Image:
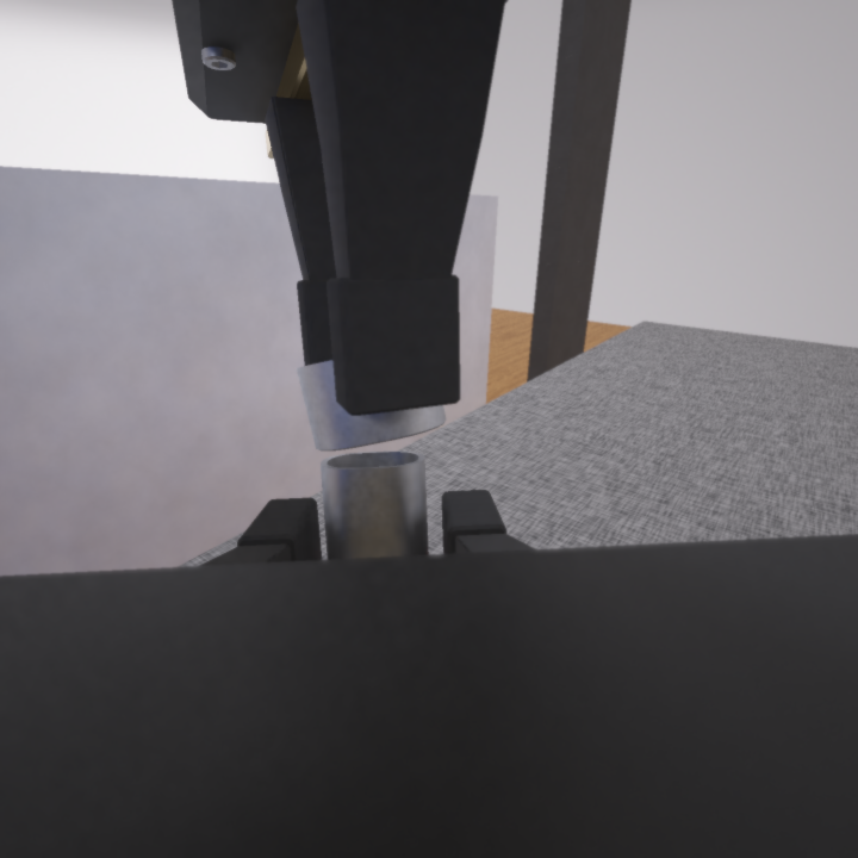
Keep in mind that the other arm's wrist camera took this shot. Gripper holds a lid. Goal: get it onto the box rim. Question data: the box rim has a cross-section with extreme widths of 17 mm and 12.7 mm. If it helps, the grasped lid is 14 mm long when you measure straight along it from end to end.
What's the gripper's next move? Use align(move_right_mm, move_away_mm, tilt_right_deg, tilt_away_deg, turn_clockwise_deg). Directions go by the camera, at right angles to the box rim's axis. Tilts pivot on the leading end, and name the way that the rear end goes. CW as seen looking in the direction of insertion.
align(-1.7, -2.5, 9, -1, -2)

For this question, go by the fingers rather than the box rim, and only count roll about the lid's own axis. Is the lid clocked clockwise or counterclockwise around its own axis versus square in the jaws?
clockwise
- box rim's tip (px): (373, 459)
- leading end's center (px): (382, 434)
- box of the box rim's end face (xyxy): [320, 450, 424, 469]
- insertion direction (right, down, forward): [0.04, 0.99, 0.16]
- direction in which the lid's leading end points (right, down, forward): [0.20, 0.97, 0.16]
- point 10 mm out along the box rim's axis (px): (369, 398)
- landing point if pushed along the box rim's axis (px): (383, 455)
